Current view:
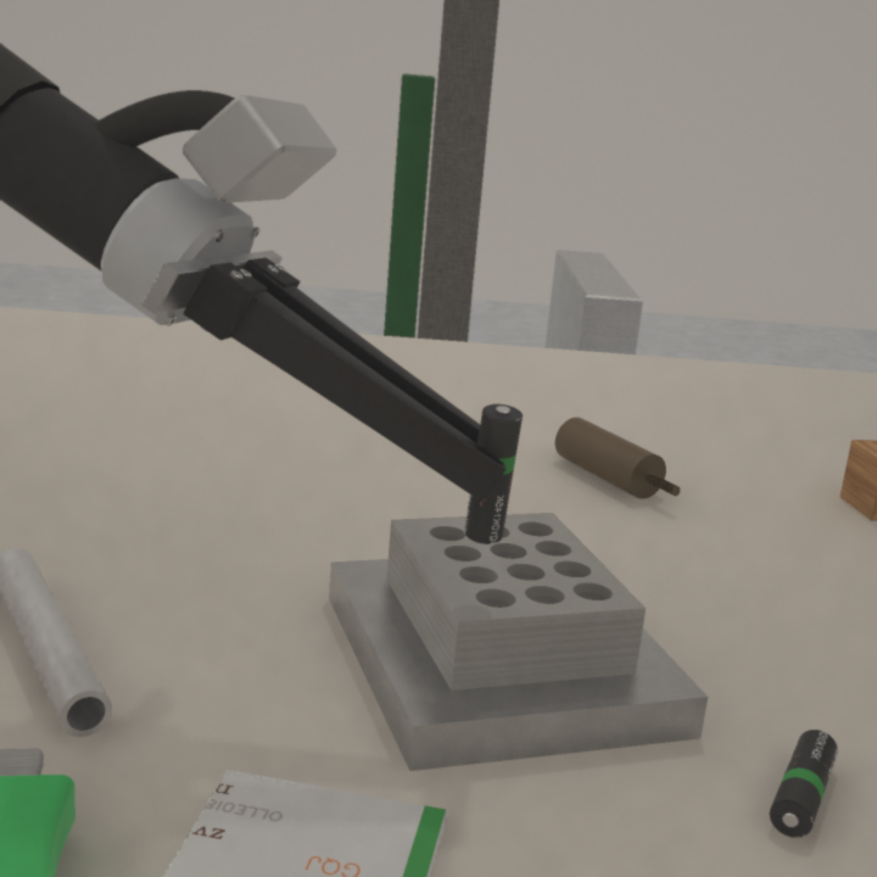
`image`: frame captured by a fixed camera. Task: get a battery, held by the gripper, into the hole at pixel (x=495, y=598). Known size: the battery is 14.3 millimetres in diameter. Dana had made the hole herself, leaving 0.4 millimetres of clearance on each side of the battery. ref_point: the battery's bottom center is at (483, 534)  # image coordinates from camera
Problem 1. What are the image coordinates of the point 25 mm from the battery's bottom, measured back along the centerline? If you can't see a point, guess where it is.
(492, 474)
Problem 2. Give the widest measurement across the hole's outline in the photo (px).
41
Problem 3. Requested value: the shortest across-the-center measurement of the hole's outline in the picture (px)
18
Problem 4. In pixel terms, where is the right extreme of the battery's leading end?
(502, 537)
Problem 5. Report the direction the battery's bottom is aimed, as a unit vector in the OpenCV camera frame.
[-0.12, 0.89, 0.44]
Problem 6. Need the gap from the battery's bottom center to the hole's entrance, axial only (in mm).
25
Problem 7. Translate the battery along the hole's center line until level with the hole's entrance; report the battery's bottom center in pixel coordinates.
(477, 595)
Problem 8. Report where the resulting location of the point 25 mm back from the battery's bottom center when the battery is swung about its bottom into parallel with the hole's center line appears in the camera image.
(490, 470)
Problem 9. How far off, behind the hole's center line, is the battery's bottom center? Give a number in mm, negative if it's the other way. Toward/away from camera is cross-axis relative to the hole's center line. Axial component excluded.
1
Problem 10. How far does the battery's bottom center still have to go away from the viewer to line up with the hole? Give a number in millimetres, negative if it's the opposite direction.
-1
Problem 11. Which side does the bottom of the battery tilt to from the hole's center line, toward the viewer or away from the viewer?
away
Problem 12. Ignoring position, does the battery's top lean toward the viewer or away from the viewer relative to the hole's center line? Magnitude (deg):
7 deg toward
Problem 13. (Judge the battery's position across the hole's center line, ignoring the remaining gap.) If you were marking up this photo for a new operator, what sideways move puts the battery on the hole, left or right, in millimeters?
Right, 7 mm
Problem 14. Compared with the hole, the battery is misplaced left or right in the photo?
Left
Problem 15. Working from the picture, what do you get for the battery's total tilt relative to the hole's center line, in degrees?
8
